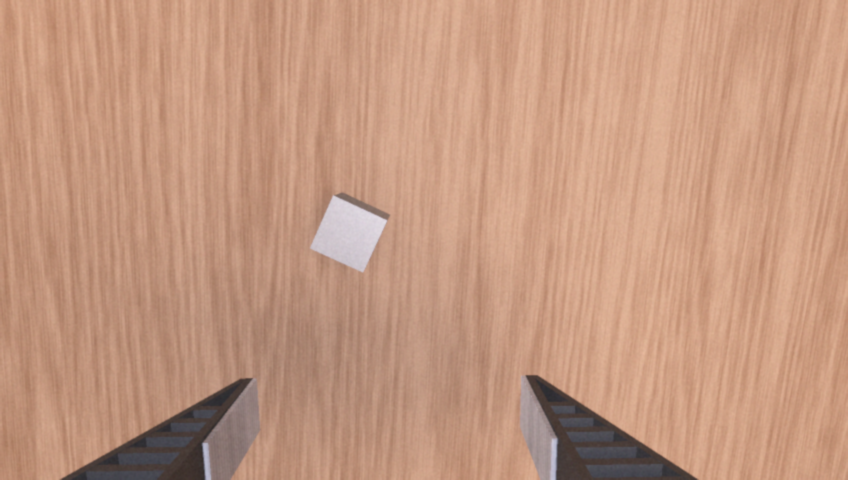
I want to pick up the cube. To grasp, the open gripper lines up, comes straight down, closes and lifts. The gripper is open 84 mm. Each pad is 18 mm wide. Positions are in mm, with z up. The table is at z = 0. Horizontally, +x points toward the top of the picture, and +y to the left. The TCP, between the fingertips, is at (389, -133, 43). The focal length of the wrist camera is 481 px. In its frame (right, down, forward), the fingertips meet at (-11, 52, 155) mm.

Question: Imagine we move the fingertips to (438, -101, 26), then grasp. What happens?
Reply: The fingers miss it, and close on air.

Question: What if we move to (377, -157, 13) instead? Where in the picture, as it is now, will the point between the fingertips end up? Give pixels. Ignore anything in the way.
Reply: (457, 392)

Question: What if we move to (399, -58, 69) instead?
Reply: (98, 415)
